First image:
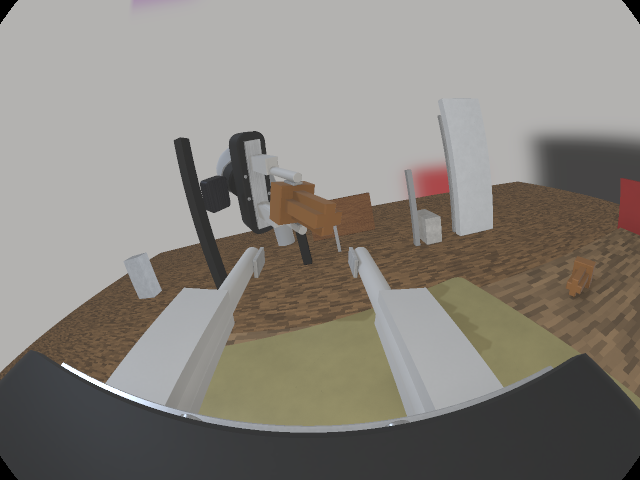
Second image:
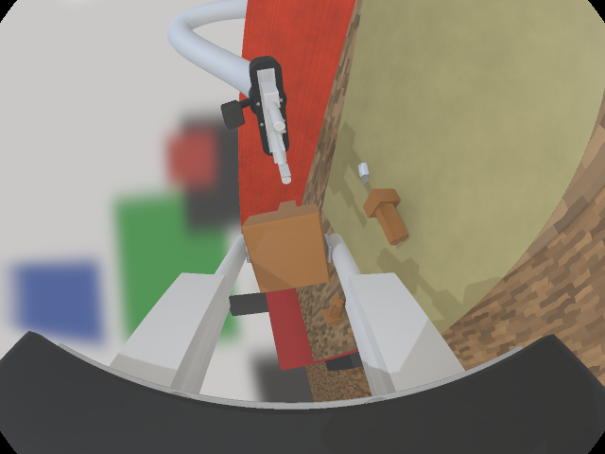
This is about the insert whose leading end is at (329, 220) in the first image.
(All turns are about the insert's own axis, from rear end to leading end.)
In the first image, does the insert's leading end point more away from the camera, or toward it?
Toward
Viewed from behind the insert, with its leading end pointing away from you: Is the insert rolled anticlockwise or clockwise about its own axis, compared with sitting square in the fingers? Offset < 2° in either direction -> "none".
Anticlockwise
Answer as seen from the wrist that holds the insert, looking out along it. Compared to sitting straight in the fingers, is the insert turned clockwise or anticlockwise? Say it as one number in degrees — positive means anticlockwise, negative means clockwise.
+11
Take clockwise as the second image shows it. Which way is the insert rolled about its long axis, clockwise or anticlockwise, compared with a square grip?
Anticlockwise
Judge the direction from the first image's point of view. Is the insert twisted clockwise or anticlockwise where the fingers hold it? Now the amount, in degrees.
11° clockwise
